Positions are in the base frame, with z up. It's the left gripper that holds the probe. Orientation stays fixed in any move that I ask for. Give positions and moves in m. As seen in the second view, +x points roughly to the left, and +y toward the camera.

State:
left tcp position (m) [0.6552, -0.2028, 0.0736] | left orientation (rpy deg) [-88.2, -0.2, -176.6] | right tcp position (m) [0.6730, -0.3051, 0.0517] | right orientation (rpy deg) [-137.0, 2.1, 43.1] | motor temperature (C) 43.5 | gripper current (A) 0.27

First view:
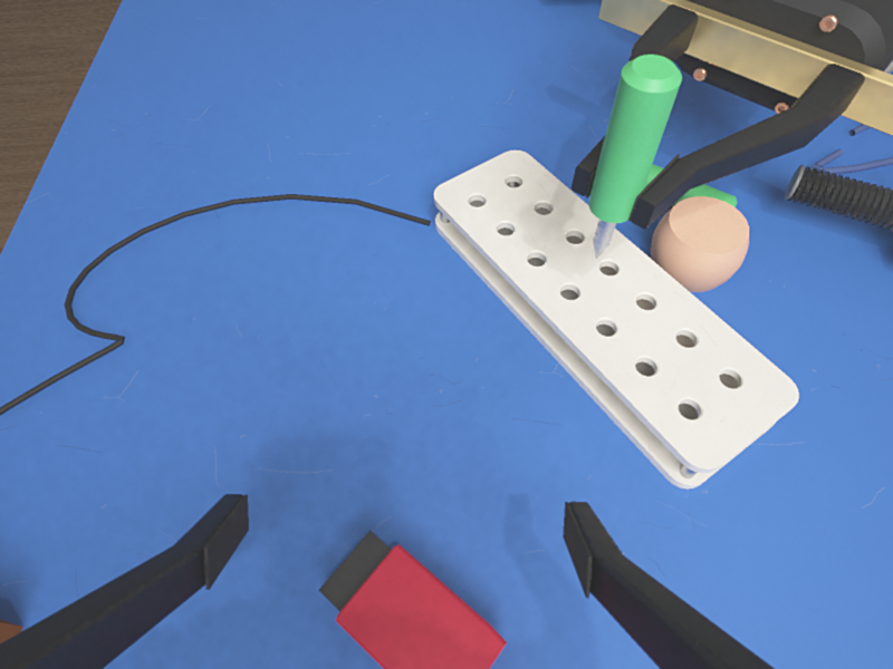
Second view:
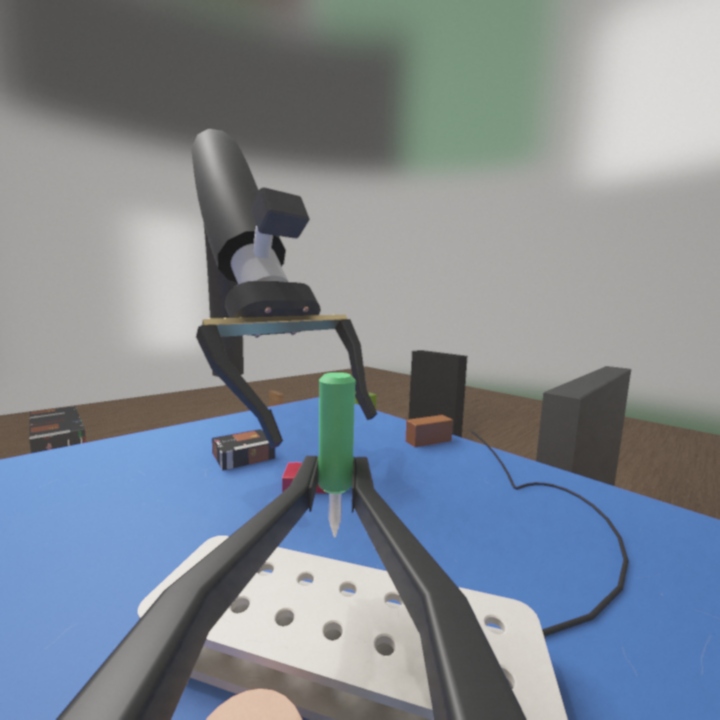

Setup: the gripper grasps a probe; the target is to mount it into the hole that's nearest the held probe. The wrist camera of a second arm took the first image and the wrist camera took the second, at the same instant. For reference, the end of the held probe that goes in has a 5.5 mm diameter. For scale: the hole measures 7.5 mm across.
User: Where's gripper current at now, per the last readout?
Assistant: 0.27 A
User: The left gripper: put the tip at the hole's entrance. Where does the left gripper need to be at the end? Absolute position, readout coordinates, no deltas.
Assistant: [0.6489, -0.2028, 0.0493]
